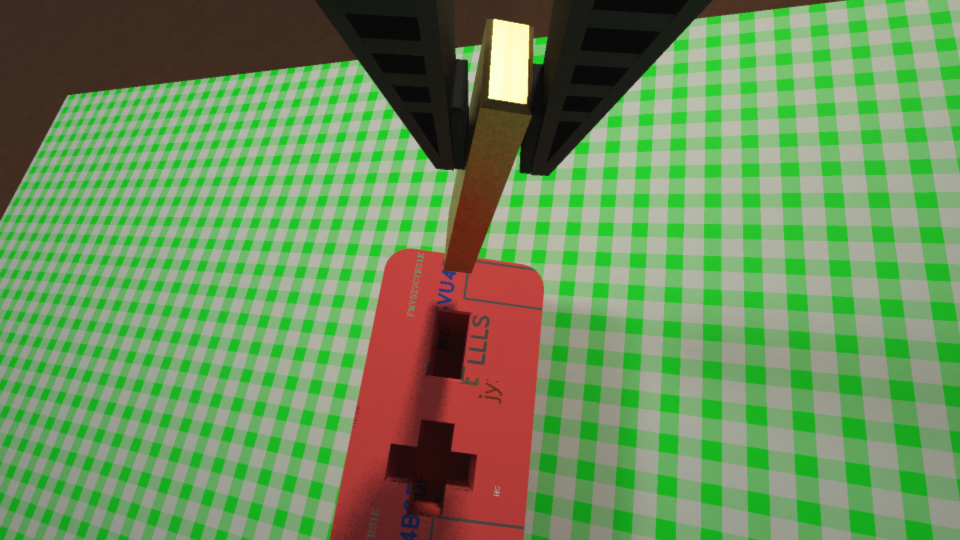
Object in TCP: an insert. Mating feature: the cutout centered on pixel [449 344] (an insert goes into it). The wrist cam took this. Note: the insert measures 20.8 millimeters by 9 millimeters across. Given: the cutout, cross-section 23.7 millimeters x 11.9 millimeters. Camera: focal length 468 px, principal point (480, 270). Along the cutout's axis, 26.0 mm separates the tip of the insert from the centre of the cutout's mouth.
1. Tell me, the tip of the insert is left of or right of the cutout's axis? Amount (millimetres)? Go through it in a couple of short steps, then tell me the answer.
Tip at (459, 244), cutout at (449, 344)
Gap along the axis ≈ 26.0 mm
Pushed straight in, it lands at (457, 269)
Its miss has a component of 6.5 px right
Scale that way ≈ 2.7 px/mm
Offset = 6.5 / 2.7 = 2.4 mm
So: right, 2.4 mm
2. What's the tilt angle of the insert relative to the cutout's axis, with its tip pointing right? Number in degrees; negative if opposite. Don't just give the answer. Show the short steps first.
Tip at (459, 244)
50 mm back along its center line: (484, 153)
If it were straight, that would be at (465, 161)
The difference has a component of 18.4 px right
At about 4.37 px/mm, that's 18.4 / 4.37 = 4.2 mm
Its tail end leans asin(4.2 / 50) = 5° that way, so its tip points left
So: -5
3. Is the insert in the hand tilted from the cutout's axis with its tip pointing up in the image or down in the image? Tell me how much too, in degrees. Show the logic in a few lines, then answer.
Tip at (459, 244)
50 mm back along its center line: (484, 153)
If it were straight, that would be at (465, 161)
The difference has a component of 9.8 px up in the image
At about 3.8 px/mm, that's 9.8 / 3.8 = 2.6 mm
Its tail end leans asin(2.6 / 50) = 3° that way, so its tip points down in the image
So: down, 3 degrees
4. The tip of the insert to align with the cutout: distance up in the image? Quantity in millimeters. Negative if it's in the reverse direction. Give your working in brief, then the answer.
Tip at (459, 244), cutout at (449, 344)
Gap along the axis ≈ 26.0 mm
Pushed straight in, it lands at (457, 269)
Its miss has a component of 74.7 px up in the image
Scale that way ≈ 2.62 px/mm
Offset = 74.7 / 2.62 = 28.5 mm
So: -28.5
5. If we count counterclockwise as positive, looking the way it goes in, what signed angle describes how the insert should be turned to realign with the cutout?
-3°
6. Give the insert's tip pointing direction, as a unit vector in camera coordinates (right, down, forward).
[-0.15, 0.37, 0.92]
